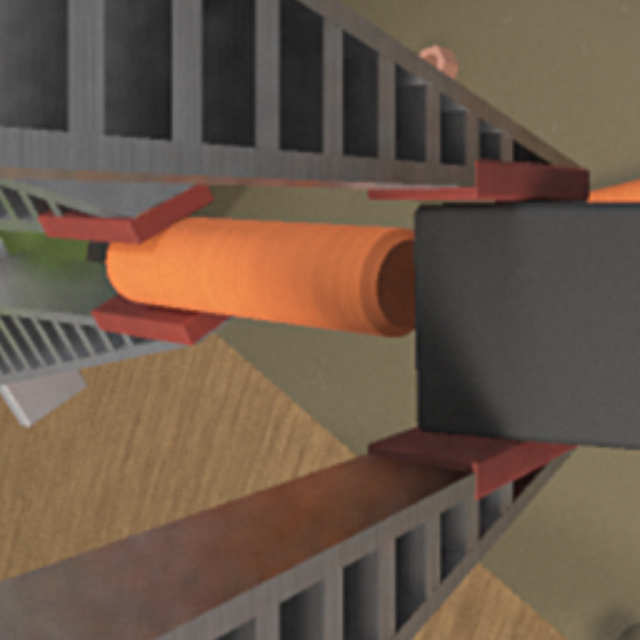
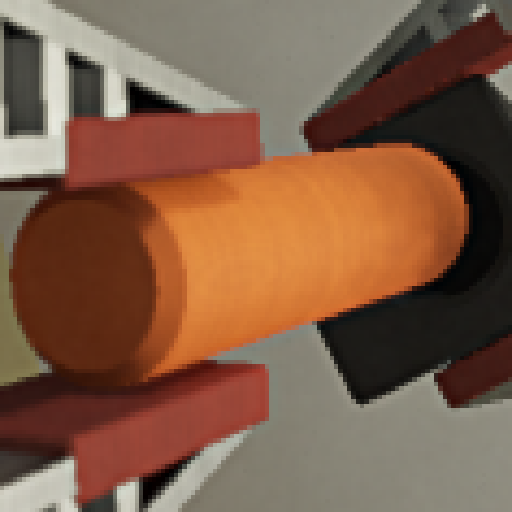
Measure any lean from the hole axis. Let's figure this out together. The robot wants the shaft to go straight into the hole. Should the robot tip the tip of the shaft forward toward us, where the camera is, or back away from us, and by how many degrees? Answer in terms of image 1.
Back away from us, 13 degrees.

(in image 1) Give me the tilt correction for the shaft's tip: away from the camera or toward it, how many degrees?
Away from the camera, 13°

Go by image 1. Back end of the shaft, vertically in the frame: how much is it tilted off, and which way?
3°, up

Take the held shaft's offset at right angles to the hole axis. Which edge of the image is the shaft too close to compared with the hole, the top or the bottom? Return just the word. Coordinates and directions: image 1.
top

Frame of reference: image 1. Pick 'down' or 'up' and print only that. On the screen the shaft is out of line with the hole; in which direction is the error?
up
